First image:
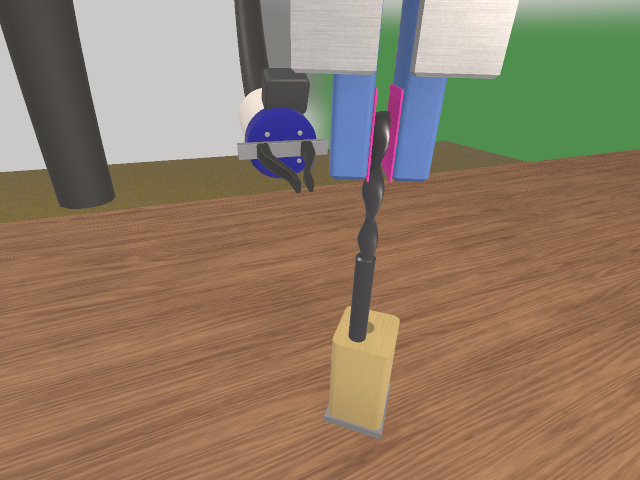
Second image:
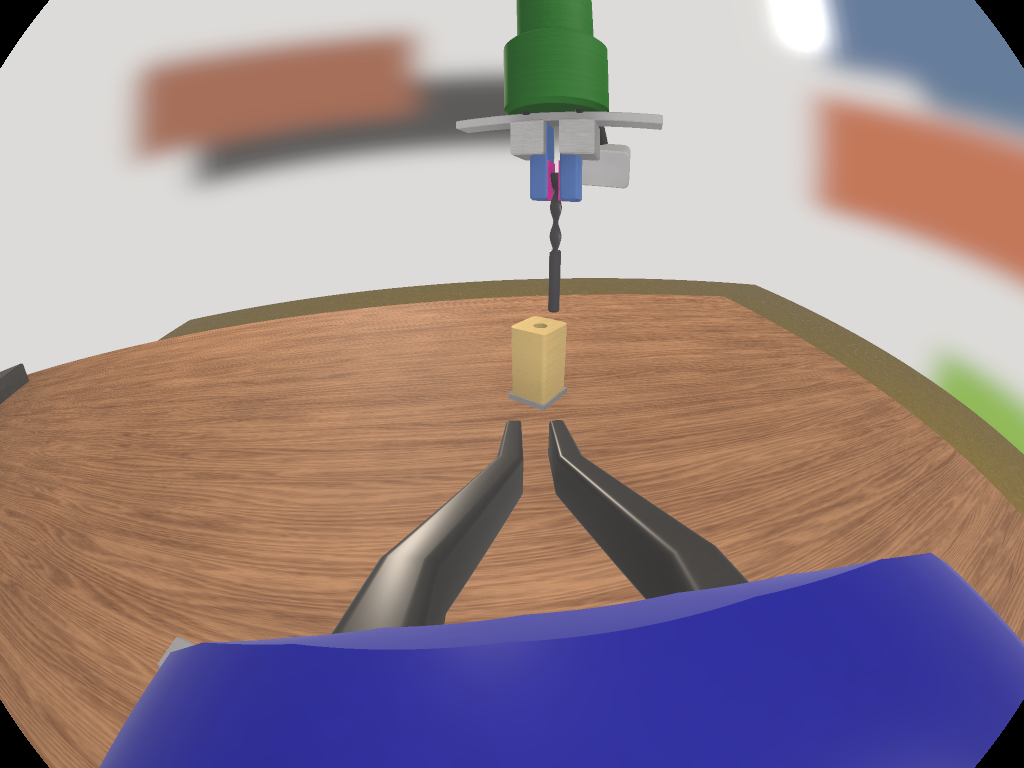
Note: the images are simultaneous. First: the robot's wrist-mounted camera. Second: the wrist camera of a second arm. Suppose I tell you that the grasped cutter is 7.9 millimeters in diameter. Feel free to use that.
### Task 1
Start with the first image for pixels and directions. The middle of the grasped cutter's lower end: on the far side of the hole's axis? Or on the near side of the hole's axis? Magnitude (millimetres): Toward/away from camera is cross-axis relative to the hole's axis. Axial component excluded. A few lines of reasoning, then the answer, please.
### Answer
The first image: bottom at (357, 337), hole at (365, 326)
The second image: bottom at (553, 311), hole at (540, 325)
Let g be the gap along the axis, d the offset away from the first image's camera, and s the offset to the right in the first image
s ≈ -3.2 mm
In the first image it looks -4.9 mm out along the axis: 0.76 g + 0.65 d + 0.01 s = -4.9
In the second image it looks 10.3 mm out along the axis: 0.94 g - 0.3 d + 0.13 s = 10.3
Solving: g = 6.6 mm, d = -15.2 mm
Answer: near side, 15.2 mm
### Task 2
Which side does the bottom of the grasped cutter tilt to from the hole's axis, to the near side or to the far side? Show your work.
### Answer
Bottom at (357, 337)
50 mm back along its center line: (367, 239)
If it were straight, that would be at (367, 237)
The difference has a component of 2.1 px to the near side
At about 1.16 px/mm, that's 2.1 / 1.16 = 1.8 mm
Its back end leans asin(1.8 / 50) = 2° that way, so its bottom points to the far side
Answer: far side
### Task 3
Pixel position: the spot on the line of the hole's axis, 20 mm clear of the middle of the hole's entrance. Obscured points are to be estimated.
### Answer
(368, 293)
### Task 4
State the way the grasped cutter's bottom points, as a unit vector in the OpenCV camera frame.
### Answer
[-0.03, 0.87, 0.48]
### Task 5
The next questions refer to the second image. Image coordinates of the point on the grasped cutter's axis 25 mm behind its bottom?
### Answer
(554, 276)
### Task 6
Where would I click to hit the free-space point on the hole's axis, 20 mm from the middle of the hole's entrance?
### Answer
(540, 297)
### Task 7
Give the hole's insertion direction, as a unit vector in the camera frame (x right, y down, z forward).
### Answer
[0.02, 0.88, 0.47]
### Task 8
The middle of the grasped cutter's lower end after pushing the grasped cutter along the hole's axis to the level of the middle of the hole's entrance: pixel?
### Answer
(553, 320)
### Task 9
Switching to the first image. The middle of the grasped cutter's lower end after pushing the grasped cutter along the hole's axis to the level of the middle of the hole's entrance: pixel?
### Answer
(356, 348)
